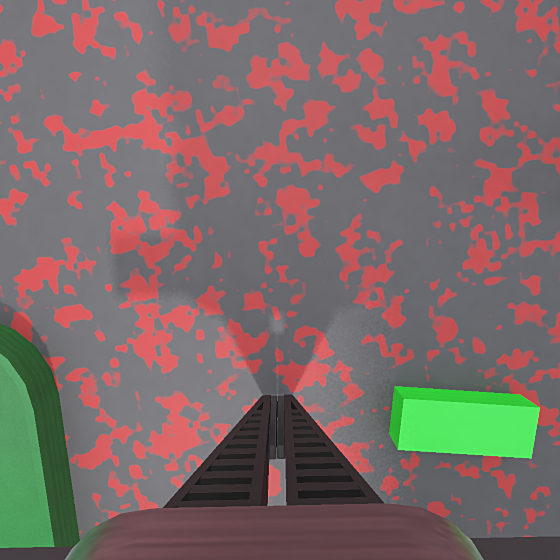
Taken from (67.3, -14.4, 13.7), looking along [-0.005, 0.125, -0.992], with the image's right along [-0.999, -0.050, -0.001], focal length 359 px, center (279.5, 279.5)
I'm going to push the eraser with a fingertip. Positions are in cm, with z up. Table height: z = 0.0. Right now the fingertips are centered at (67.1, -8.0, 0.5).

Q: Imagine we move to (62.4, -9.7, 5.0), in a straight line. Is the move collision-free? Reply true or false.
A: true
